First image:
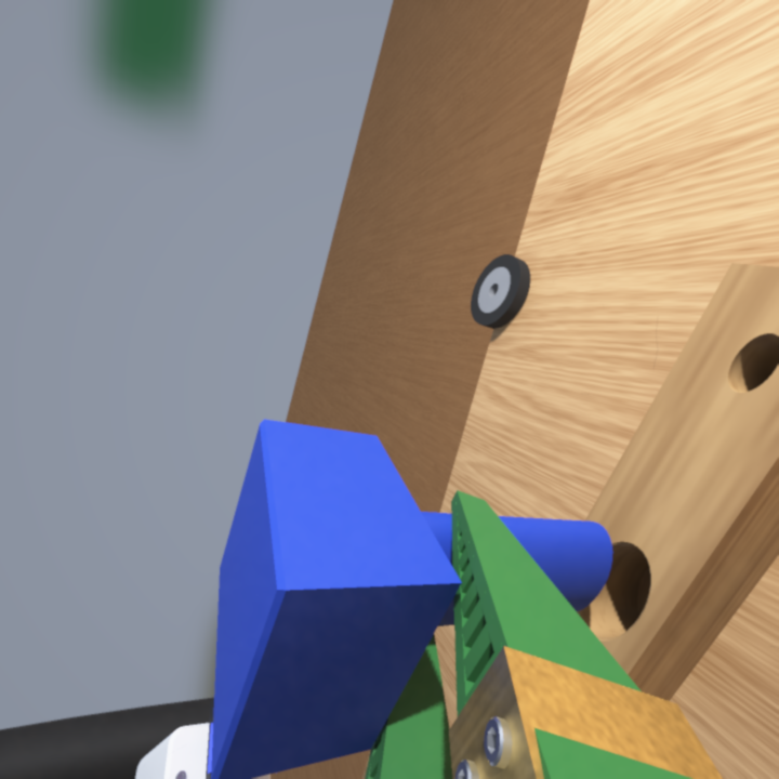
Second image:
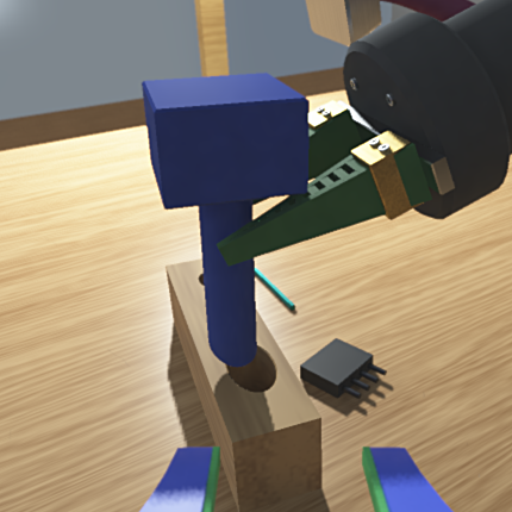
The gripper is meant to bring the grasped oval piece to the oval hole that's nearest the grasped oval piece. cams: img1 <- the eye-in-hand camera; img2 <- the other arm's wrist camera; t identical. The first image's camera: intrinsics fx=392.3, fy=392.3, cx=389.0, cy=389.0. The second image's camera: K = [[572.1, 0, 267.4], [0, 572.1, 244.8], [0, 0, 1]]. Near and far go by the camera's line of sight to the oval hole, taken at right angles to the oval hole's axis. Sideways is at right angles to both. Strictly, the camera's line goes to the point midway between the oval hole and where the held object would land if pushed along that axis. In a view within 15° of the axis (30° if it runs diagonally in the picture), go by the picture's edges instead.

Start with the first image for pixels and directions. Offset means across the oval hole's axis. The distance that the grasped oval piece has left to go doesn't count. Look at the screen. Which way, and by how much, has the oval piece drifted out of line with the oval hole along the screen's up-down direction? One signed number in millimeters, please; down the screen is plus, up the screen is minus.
-7 mm
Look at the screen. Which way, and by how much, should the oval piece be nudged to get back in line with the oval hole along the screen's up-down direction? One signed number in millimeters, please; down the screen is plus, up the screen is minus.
+7 mm
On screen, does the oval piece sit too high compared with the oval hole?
Yes
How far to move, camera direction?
2 mm toward the camera.
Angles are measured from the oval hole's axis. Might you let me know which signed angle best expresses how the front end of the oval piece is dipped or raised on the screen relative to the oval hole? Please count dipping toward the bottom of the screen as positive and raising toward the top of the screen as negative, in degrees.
-1.8°
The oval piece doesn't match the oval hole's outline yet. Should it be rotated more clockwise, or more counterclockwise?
It should be rotated more counterclockwise.
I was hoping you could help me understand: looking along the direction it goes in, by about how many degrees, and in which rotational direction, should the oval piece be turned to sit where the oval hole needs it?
3.2° counterclockwise
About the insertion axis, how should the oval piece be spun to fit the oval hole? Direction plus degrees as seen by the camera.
CCW 3.2°
